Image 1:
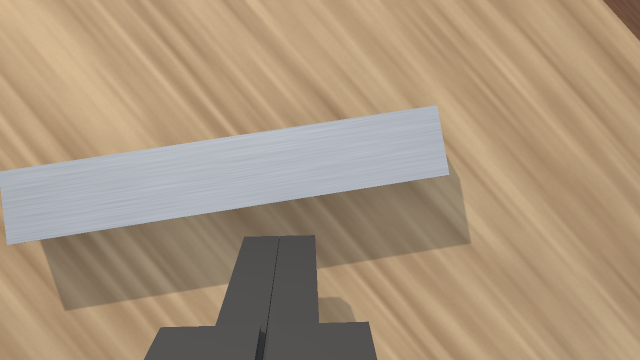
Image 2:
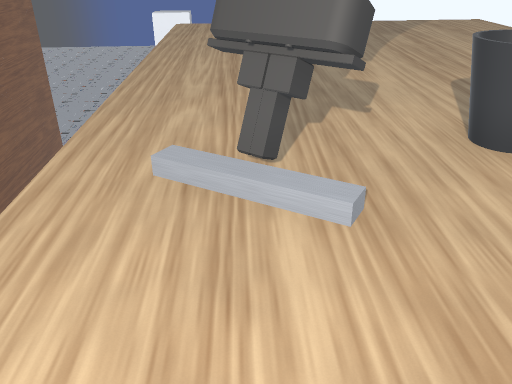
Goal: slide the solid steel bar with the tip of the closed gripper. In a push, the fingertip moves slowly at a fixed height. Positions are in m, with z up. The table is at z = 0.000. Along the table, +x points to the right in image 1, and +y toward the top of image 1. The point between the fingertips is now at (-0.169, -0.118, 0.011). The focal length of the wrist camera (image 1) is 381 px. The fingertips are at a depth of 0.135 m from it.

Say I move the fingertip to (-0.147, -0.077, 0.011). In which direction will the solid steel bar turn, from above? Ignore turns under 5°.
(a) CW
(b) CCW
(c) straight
b
